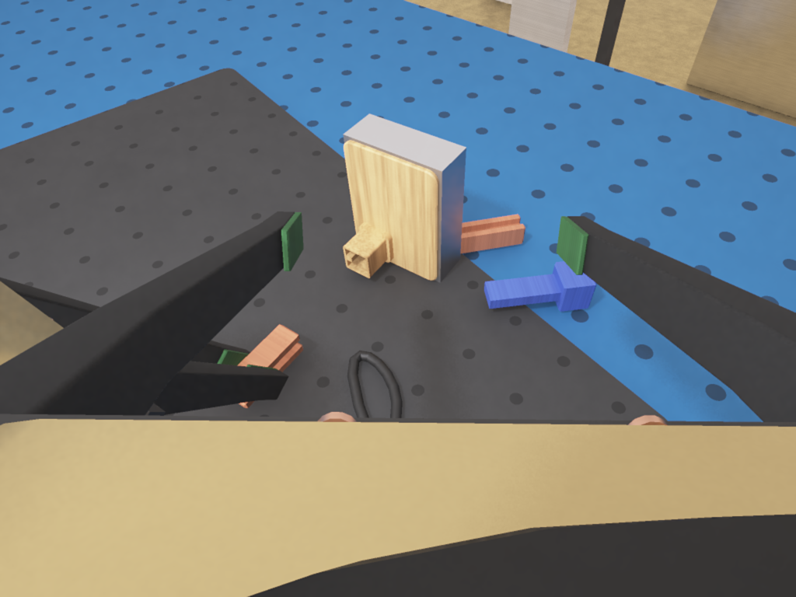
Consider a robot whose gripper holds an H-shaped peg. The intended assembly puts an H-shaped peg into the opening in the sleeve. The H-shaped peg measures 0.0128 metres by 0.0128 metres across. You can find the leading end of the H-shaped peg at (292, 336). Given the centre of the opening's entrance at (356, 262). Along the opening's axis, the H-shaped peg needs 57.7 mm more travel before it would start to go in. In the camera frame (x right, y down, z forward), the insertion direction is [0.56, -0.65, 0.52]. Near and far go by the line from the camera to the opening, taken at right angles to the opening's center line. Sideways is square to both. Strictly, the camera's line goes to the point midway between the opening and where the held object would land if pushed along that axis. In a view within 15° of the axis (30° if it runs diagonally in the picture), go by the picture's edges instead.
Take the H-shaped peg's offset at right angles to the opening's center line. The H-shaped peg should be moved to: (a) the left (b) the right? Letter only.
a
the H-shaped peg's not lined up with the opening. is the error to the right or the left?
to the right
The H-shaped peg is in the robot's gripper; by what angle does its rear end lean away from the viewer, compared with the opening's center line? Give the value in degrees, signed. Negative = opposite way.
0.0
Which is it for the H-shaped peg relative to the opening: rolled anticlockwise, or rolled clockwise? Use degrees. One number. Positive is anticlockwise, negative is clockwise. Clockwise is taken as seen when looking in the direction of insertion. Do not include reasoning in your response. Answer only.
0.2
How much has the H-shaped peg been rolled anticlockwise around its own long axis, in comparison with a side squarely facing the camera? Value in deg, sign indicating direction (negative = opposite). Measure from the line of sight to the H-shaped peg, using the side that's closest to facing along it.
33.9
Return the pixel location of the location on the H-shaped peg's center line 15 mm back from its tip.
(272, 356)
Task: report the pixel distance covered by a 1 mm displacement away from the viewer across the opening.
0.9
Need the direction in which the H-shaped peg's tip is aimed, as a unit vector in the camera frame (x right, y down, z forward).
[0.56, -0.65, 0.52]
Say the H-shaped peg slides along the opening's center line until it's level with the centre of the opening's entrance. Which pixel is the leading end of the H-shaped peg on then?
(360, 266)
